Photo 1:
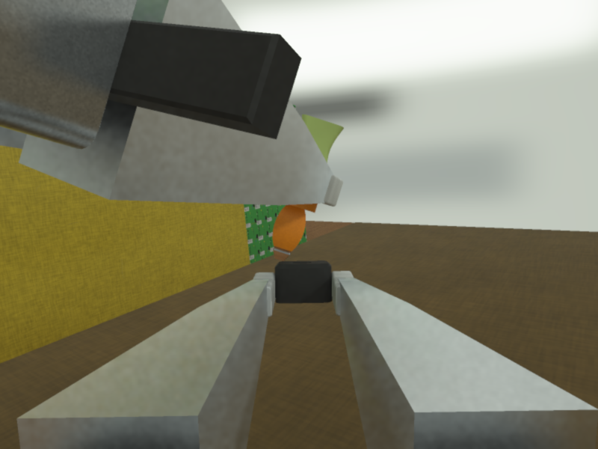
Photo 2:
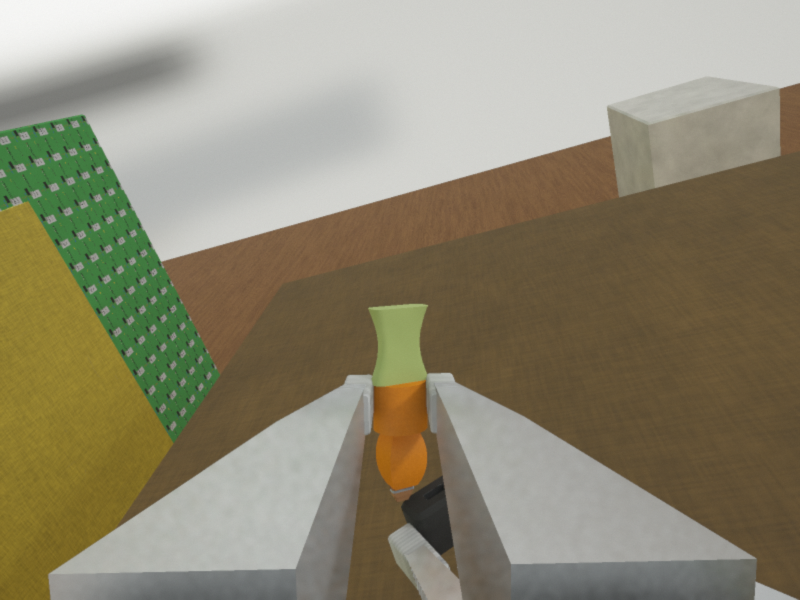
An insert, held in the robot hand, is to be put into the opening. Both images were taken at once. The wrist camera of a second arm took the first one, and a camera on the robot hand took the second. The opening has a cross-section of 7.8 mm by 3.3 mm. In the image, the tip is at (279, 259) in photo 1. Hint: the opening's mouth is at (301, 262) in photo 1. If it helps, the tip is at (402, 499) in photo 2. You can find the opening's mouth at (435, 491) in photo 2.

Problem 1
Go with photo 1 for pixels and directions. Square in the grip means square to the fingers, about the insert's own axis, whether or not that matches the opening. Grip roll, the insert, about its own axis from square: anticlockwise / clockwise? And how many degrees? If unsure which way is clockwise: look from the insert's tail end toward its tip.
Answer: anticlockwise, 27 deg
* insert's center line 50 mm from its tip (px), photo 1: (313, 149)

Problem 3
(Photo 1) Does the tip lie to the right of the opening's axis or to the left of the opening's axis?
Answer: left
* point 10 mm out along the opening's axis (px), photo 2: (425, 465)
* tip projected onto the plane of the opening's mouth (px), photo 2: (402, 501)
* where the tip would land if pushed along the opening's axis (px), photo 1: (279, 261)
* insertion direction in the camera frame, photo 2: [0.31, 0.92, 0.24]

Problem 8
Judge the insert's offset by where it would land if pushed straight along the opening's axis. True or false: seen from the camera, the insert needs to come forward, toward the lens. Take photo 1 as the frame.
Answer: True

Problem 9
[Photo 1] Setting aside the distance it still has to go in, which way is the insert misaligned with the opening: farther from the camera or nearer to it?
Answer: Farther

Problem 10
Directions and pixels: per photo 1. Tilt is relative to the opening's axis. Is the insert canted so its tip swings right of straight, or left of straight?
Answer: Left

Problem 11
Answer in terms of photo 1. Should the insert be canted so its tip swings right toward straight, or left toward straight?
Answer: Right
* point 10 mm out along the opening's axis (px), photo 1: (301, 238)
